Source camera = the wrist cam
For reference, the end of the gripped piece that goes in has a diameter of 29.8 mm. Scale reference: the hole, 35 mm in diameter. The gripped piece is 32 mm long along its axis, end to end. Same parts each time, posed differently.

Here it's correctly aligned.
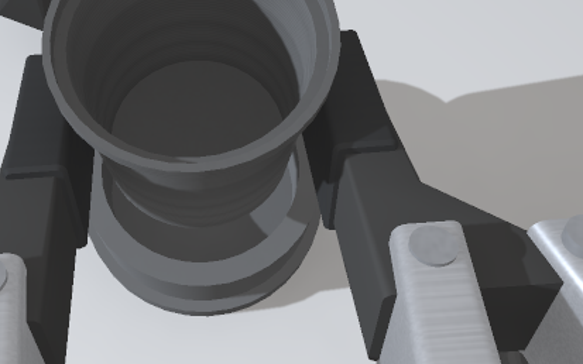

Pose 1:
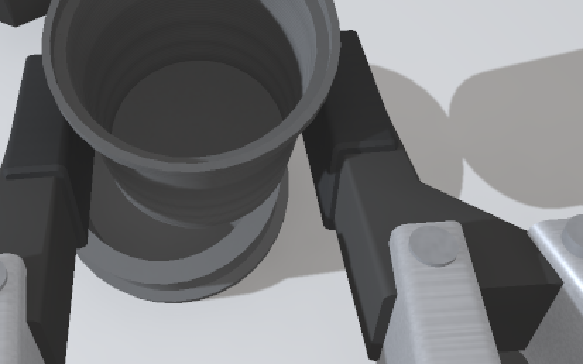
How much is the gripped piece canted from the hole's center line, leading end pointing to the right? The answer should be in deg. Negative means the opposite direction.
-5
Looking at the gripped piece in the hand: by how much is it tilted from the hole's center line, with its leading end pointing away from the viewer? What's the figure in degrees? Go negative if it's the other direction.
-5
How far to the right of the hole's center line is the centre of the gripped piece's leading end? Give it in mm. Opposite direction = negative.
7.1
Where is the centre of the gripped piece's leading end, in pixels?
[197, 138]
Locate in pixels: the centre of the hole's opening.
[162, 163]
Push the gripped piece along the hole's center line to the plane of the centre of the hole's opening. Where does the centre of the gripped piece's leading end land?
[203, 160]
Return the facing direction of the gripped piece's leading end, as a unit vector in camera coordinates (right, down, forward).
[0.05, 0.40, 0.91]

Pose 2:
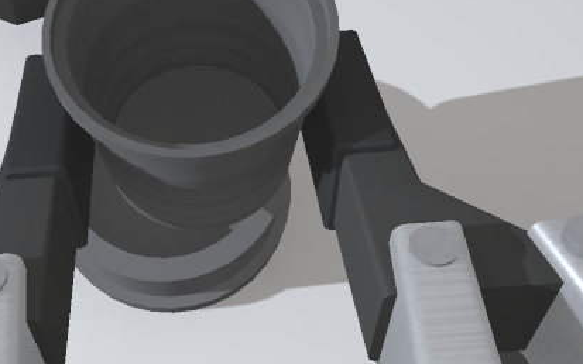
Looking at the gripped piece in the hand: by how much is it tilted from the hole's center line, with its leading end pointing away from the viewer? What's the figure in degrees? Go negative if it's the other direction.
-3
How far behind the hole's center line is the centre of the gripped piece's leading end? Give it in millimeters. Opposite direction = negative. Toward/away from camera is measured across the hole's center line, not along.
-2.0
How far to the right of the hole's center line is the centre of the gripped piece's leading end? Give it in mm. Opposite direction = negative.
6.0
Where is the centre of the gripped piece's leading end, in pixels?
[198, 142]
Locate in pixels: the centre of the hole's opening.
[164, 159]
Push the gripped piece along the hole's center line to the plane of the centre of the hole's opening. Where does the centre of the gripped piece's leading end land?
[199, 165]
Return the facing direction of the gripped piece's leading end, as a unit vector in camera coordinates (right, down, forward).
[0.05, 0.46, 0.89]

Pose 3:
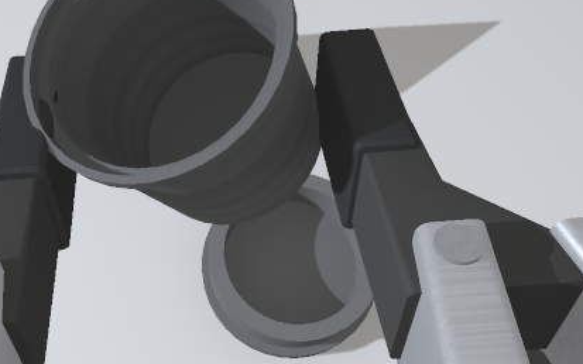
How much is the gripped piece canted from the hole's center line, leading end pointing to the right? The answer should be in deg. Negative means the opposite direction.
19
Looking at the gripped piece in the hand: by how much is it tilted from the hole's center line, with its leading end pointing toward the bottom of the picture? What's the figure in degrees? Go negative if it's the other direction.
-2
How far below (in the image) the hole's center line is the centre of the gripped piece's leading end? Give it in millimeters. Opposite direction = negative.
-2.9
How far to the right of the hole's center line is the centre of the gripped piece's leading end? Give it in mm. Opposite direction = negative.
-16.8
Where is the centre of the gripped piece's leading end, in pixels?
[230, 133]
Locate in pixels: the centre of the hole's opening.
[294, 252]
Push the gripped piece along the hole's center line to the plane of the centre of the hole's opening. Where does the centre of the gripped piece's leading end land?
[226, 241]
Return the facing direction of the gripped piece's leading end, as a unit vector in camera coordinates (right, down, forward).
[0.37, 0.34, 0.86]

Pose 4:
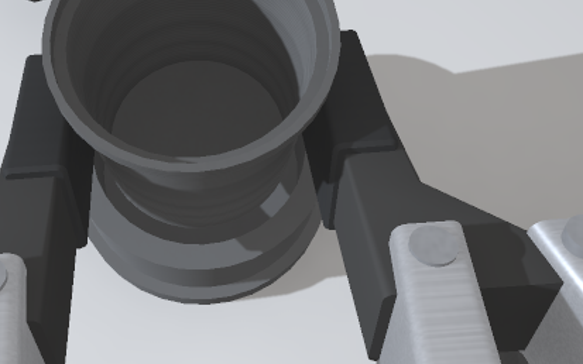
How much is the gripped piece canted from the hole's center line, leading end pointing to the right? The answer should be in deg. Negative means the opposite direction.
0
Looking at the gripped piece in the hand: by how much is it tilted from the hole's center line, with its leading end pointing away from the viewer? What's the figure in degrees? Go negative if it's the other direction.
0
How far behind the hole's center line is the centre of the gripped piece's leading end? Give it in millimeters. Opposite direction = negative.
-0.5
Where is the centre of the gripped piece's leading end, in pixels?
[197, 138]
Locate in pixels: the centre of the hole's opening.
[198, 139]
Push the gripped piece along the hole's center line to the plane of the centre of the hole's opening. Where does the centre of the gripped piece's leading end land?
[198, 142]
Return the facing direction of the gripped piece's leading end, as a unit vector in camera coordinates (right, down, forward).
[0.05, 0.40, 0.91]

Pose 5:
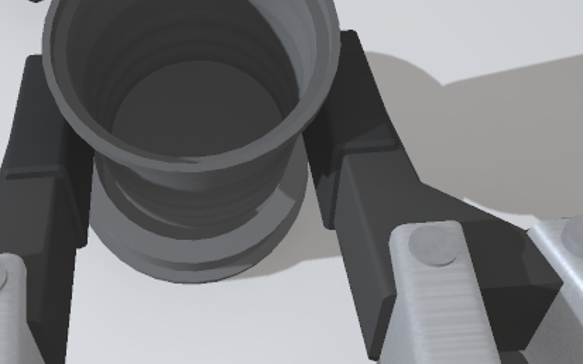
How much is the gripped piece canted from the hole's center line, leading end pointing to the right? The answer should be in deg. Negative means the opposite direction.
2
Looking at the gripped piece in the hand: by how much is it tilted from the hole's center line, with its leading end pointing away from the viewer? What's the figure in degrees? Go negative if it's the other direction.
-6
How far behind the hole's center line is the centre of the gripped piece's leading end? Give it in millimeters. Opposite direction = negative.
-3.0
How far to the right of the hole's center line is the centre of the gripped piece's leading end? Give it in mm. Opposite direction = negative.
1.3
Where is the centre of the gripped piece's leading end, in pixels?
[197, 138]
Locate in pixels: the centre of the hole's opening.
[190, 143]
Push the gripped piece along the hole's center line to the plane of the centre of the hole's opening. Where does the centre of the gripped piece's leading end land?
[197, 159]
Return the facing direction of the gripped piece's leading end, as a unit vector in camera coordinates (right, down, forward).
[0.05, 0.40, 0.91]

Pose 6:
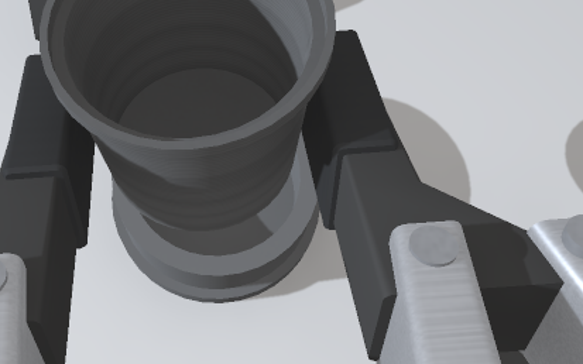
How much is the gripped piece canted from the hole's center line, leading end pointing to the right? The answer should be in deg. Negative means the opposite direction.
2
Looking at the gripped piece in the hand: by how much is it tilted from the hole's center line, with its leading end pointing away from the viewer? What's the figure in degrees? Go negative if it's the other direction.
-5
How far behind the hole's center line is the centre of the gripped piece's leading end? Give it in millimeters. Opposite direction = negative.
-6.7
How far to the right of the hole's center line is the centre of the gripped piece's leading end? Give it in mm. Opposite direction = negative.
-2.3
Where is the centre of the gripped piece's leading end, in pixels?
[201, 143]
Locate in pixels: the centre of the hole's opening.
[214, 172]
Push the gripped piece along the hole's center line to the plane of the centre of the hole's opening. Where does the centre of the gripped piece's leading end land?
[205, 203]
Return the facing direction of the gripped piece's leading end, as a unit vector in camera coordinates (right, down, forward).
[0.08, 0.48, 0.87]

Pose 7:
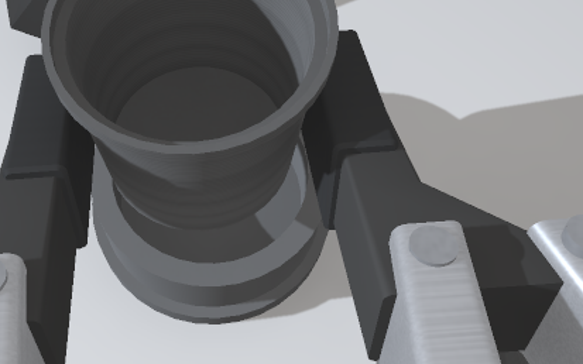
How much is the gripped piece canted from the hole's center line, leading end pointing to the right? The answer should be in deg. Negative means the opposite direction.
0
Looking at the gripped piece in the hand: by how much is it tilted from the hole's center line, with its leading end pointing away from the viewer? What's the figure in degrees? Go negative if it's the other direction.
0
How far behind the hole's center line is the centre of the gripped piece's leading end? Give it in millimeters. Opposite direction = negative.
-1.5
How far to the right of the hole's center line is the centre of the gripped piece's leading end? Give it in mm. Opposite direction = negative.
-1.5
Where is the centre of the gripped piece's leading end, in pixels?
[198, 142]
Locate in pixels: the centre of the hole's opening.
[209, 168]
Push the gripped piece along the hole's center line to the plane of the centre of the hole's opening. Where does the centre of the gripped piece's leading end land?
[201, 176]
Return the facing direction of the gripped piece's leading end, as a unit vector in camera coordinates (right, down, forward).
[0.06, 0.47, 0.88]
